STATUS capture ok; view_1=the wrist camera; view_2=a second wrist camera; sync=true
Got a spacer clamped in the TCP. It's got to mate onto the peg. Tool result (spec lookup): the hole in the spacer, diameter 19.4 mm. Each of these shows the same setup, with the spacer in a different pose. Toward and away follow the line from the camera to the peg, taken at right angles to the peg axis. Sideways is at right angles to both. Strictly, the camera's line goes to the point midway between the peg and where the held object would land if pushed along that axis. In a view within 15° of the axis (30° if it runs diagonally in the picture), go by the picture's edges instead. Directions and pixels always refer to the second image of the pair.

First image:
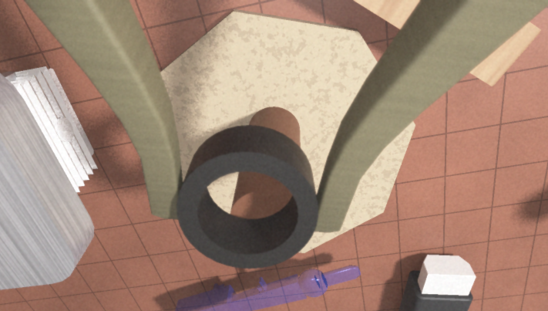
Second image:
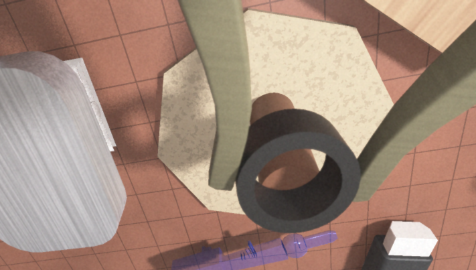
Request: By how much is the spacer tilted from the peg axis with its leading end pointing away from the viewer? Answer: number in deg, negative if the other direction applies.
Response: 2

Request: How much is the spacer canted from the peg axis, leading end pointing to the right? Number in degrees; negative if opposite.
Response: -3
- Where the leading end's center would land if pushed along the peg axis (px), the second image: [286, 156]

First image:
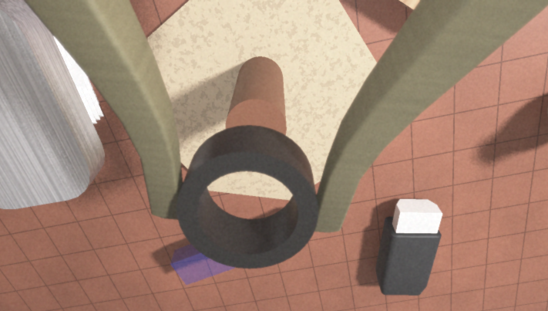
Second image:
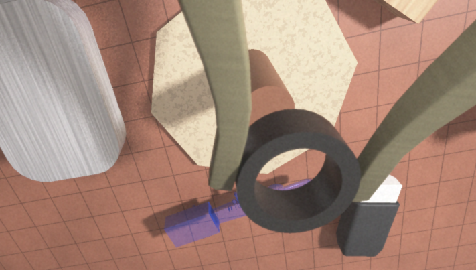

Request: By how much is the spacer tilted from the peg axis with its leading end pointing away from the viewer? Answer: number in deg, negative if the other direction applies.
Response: 0

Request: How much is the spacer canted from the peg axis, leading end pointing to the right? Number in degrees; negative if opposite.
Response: 0
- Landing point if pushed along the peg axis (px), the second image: [268, 111]

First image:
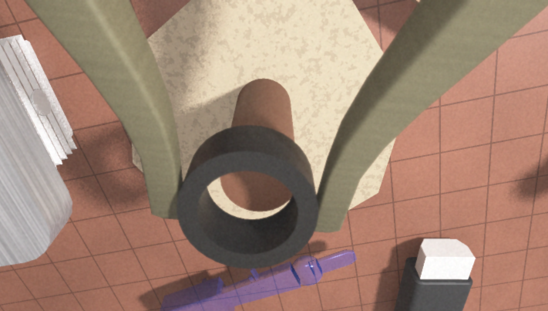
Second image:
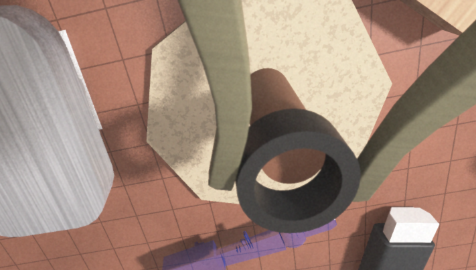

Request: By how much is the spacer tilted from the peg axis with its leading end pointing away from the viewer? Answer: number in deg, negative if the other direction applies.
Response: 0

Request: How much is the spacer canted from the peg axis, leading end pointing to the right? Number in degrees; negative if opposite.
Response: 0
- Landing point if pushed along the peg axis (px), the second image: [286, 157]
